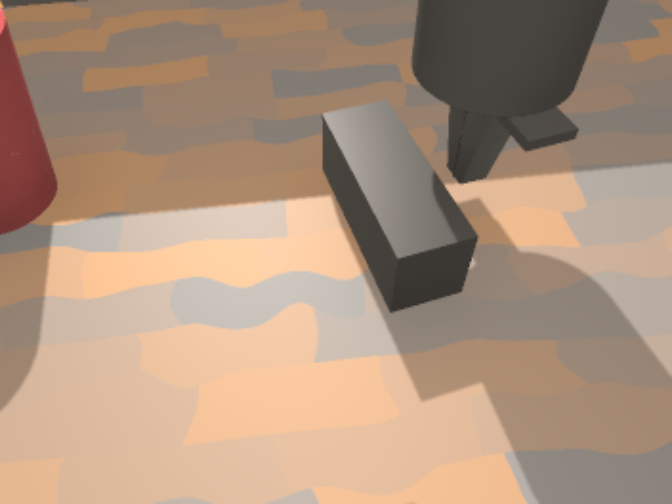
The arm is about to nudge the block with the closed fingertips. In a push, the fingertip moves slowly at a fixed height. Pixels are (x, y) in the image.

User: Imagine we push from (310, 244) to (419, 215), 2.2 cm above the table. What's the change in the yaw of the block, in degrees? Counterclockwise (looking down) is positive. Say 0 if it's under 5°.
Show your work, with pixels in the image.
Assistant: In the image, it goes mostly right.
The center of mass is at (388, 198).
The push's line passes below the center of mass.
Pushing right, below the center of mass, turns it counterclockwise.
Answer: 31
